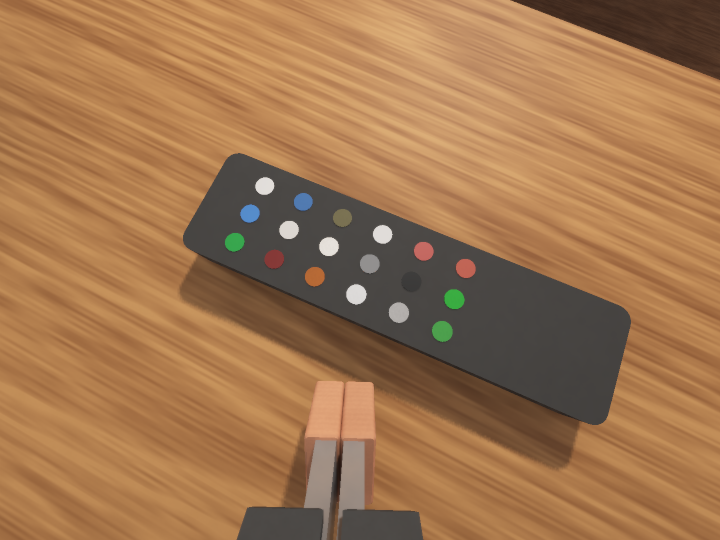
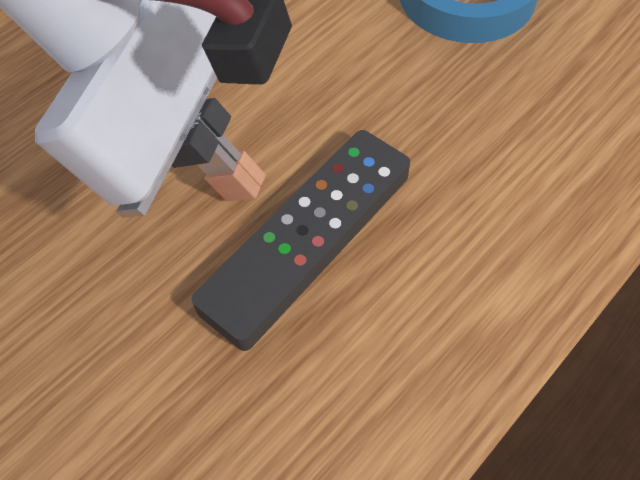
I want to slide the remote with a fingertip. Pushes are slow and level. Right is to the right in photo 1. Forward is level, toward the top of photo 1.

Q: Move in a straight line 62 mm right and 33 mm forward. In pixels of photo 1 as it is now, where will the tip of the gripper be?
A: [514, 315]

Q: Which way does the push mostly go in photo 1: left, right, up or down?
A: right

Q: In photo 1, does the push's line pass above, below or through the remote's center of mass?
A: Below it

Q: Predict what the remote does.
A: It slides, and turns counterclockwise by about 25° (seen from above).
